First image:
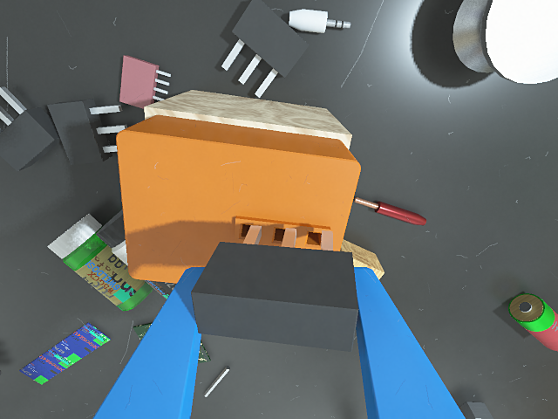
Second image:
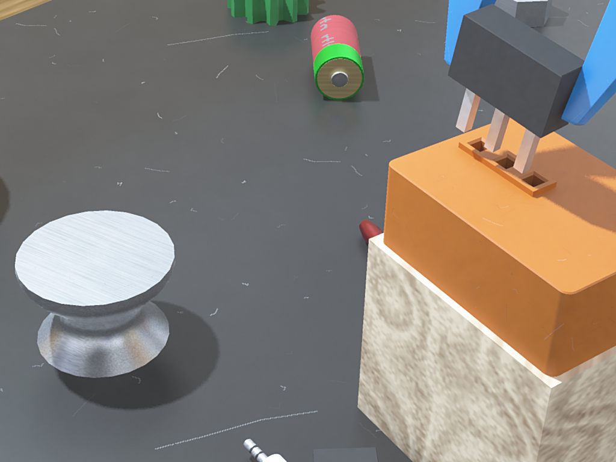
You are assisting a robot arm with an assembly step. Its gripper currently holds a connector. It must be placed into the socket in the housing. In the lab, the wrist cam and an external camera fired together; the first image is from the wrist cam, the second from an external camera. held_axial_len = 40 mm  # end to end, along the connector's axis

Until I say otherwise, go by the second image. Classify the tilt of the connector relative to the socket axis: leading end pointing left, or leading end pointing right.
left
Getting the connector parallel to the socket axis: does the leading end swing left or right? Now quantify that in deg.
right, 8°
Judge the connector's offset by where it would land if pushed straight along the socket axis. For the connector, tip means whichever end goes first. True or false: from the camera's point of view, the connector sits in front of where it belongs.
True
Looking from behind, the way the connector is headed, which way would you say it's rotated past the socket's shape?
Counterclockwise.
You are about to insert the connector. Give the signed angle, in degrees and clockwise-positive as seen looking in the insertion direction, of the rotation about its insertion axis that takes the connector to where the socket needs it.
+8°
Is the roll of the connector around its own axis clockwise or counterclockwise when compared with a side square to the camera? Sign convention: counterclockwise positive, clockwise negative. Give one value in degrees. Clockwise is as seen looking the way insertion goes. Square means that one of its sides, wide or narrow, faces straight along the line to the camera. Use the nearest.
-31
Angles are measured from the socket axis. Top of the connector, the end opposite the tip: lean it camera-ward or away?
Away
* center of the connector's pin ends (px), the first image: [291, 232]
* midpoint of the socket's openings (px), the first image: [281, 236]
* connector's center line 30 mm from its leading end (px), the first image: [278, 294]
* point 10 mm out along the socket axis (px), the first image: [282, 251]
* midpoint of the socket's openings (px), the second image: [506, 161]
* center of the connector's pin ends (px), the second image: [492, 147]
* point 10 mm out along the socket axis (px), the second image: [510, 133]
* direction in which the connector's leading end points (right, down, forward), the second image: [-0.14, 0.75, 0.65]
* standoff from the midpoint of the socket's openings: 5 mm
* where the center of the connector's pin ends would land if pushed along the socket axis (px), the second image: [490, 162]
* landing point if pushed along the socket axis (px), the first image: [290, 225]
